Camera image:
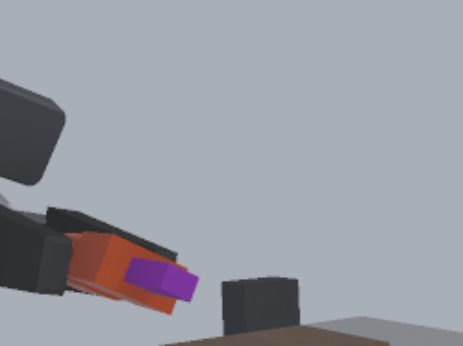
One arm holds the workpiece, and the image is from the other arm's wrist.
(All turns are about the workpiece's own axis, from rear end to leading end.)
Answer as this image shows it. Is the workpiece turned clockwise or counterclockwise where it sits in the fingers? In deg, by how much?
clockwise, 15 degrees
